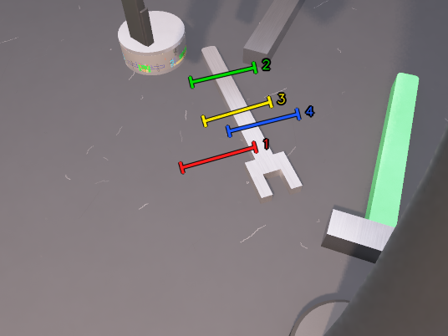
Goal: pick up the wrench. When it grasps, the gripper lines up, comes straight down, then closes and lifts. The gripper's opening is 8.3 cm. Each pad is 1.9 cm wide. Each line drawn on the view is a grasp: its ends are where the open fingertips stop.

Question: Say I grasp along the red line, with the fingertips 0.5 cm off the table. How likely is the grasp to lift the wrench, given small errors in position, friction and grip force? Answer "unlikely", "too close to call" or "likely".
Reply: unlikely
